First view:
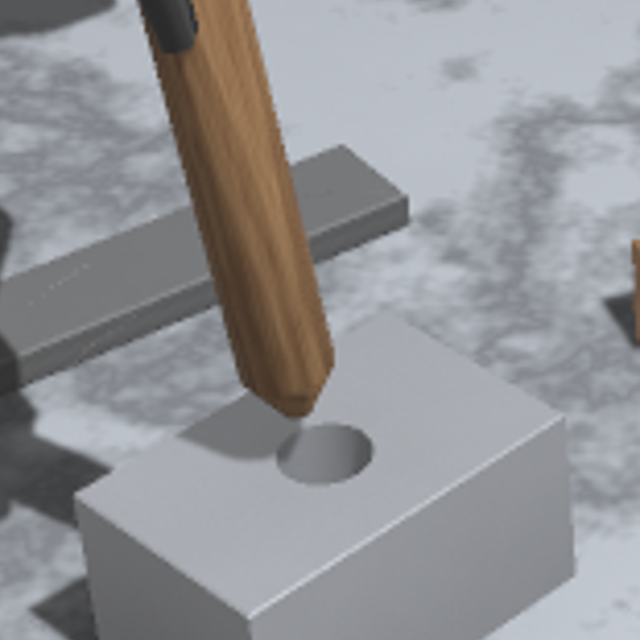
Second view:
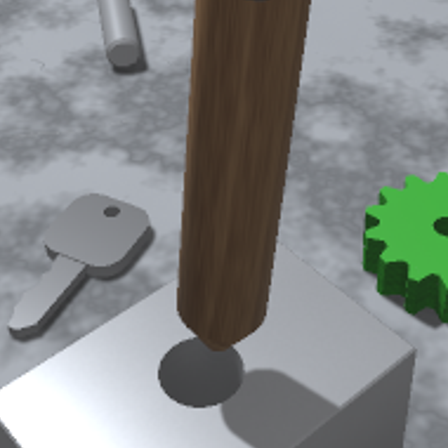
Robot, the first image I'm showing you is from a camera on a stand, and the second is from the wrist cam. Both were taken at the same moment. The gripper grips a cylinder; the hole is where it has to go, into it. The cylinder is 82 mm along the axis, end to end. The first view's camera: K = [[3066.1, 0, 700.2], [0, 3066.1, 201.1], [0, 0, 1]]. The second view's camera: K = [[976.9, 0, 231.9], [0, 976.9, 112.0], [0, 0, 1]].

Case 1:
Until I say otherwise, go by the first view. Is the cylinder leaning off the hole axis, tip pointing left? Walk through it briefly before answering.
Tip at [298, 410]
50 mm back along its center line: [226, 128]
If it were straight, that would be at [262, 120]
The difference has a component of 36.8 px left
At about 7.4 px/mm, that's 36.8 / 7.4 = 5.0 mm
Its tail end leans asin(5.0 / 50) = 6° that way, so its tip points right
So: no
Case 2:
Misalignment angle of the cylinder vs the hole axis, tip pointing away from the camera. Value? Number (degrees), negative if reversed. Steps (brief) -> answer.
Tip at [298, 410]
50 mm back along its center line: [226, 128]
If it were straight, that would be at [262, 120]
The difference has a component of 2.1 px closer to the camera
At about 3.86 px/mm, that's 2.1 / 3.86 = 0.5 mm
Its tail end leans asin(0.5 / 50) = 1° that way, so its tip points farther from the camera
So: 1
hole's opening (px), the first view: [324, 453]
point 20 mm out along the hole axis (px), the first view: [311, 344]
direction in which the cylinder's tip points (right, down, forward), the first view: [0.12, 0.81, 0.58]
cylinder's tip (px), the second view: [218, 341]
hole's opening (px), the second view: [201, 371]
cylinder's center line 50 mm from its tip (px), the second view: [243, 88]
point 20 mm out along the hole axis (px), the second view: [195, 289]
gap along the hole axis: 8.0 mm
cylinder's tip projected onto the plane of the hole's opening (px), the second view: [219, 372]
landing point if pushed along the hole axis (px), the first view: [304, 453]
